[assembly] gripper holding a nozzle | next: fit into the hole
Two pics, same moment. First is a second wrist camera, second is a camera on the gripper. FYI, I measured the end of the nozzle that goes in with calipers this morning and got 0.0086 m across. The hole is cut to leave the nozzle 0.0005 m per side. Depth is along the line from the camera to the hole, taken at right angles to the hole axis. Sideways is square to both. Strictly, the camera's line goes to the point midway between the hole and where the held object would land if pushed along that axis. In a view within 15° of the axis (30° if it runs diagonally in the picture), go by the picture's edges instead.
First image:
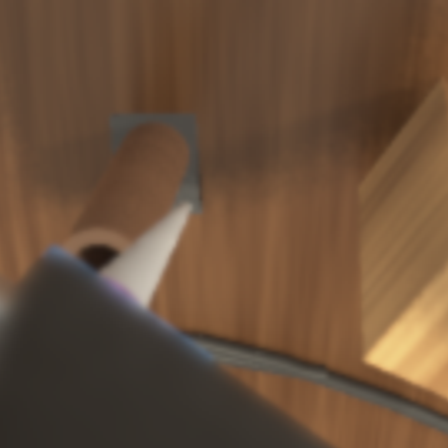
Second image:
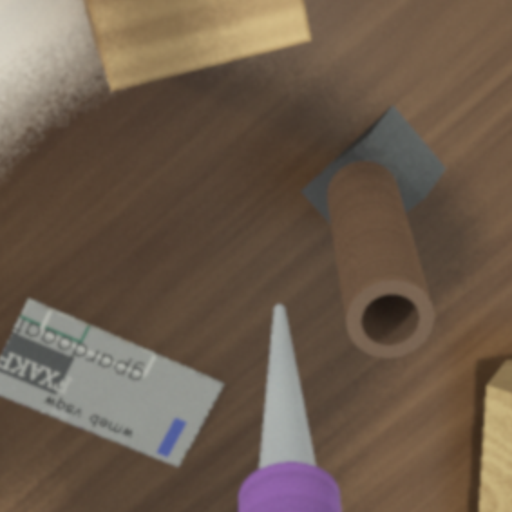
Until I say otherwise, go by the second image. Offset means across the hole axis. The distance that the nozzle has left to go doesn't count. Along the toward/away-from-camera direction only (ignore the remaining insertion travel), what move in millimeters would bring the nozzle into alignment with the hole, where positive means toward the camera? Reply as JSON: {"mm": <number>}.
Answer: {"mm": -6.1}

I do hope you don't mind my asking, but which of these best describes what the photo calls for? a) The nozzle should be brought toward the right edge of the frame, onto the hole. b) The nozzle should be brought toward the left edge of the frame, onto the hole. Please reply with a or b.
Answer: a

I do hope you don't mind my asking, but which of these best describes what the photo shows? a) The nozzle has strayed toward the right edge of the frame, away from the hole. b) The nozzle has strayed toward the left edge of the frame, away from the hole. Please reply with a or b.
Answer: b

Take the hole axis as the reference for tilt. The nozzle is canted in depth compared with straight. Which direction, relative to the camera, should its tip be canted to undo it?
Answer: Away from the camera
